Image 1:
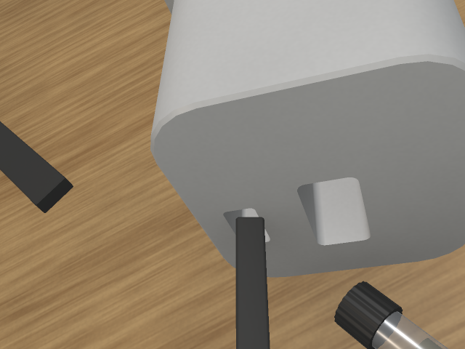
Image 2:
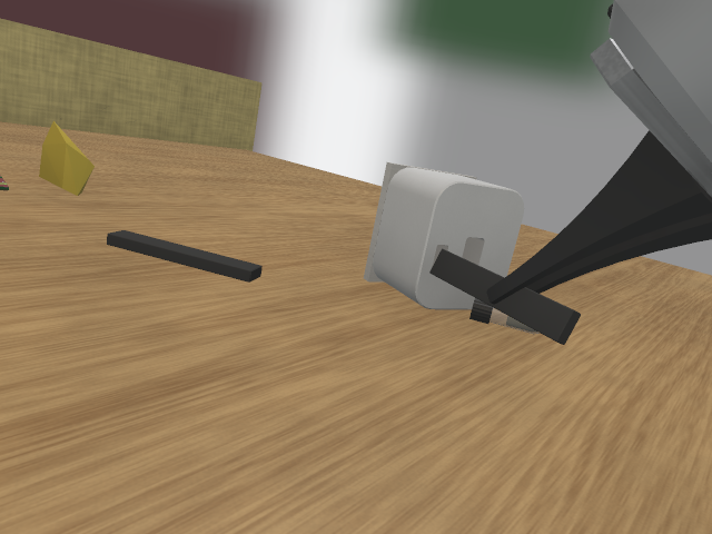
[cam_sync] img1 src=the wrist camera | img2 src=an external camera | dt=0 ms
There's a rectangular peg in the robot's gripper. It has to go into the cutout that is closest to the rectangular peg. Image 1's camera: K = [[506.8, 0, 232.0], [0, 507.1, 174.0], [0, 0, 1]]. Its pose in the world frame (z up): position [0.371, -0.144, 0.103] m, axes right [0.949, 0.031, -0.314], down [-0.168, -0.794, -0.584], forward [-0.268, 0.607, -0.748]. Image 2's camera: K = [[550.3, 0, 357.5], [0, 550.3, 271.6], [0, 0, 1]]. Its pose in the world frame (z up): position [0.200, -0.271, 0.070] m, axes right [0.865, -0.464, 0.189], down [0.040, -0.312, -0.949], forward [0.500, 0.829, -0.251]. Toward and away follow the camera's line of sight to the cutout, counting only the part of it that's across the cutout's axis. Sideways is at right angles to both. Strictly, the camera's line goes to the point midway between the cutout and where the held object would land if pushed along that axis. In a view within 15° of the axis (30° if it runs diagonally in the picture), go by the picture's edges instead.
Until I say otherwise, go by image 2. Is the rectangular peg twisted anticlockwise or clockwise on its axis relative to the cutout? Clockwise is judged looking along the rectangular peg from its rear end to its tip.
Clockwise
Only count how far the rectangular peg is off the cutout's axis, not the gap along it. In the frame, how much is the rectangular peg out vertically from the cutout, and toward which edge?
1.4 mm, toward the bottom edge
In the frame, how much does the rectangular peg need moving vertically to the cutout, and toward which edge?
1.4 mm, toward the top edge
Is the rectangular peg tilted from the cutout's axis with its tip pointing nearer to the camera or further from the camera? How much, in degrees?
2 deg nearer
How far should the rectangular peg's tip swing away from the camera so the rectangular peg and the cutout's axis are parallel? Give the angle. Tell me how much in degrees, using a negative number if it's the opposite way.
2
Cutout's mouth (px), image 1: [247, 227]
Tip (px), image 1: [249, 232]
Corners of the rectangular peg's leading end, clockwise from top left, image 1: [235, 215], [264, 215], [261, 247], [235, 247]
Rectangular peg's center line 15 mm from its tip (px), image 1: [251, 306]
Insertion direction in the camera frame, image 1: [0.03, -0.79, 0.61]
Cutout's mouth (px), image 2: [439, 259]
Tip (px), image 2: [439, 262]
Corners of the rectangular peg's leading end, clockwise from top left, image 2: [441, 248], [449, 252], [437, 276], [428, 272]
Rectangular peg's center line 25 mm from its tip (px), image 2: [478, 282]
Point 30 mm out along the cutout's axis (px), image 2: [486, 282]
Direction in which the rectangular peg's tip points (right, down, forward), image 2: [-0.49, -0.32, 0.81]
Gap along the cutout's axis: 0.2 mm
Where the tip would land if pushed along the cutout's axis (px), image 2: [438, 262]
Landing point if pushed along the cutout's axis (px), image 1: [249, 231]
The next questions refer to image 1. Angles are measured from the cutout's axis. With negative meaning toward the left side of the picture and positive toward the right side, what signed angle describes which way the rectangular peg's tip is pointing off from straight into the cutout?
-2°
